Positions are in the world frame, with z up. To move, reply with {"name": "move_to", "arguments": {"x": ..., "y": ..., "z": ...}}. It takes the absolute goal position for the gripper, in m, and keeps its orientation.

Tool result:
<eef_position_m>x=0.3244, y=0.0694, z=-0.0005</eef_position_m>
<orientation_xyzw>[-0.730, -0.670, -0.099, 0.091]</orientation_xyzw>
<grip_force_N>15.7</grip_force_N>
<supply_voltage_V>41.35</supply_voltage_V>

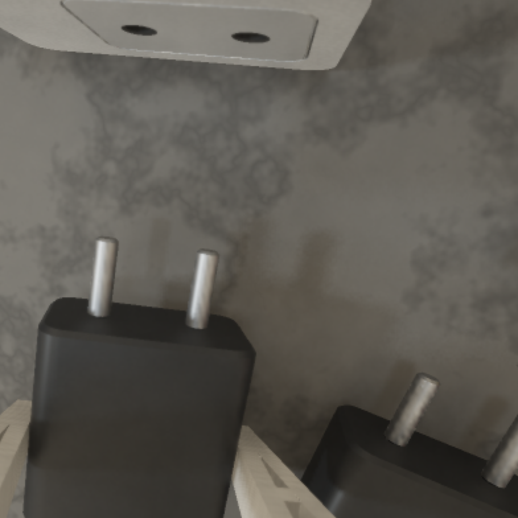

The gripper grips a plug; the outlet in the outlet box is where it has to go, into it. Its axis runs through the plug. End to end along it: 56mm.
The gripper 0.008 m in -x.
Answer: {"name": "move_to", "arguments": {"x": 0.3164, "y": 0.0694, "z": -0.0005}}
